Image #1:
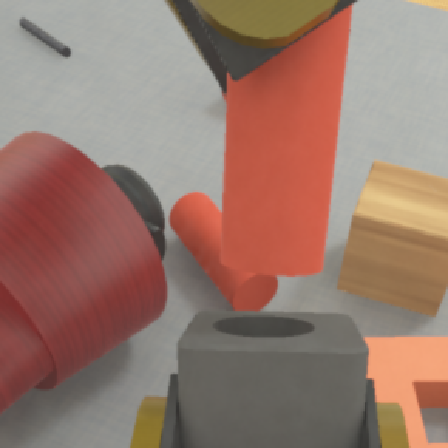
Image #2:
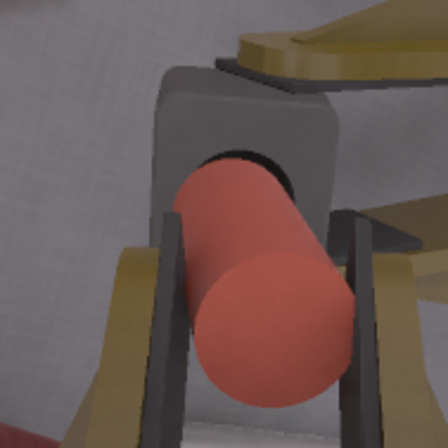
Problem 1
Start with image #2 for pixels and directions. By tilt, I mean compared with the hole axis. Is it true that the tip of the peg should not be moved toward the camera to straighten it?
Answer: No
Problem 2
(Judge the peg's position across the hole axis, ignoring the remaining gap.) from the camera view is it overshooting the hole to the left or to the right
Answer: to the left
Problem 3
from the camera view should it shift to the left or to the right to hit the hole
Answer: to the right
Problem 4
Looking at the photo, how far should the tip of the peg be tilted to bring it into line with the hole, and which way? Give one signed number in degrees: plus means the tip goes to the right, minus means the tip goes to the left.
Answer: 5°
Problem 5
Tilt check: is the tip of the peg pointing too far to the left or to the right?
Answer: left
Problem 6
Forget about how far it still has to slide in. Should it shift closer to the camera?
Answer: No
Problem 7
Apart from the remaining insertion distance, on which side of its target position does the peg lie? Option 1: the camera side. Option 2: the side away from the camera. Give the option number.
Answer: 1
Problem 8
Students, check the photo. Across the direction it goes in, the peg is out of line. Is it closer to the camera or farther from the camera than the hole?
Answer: Closer
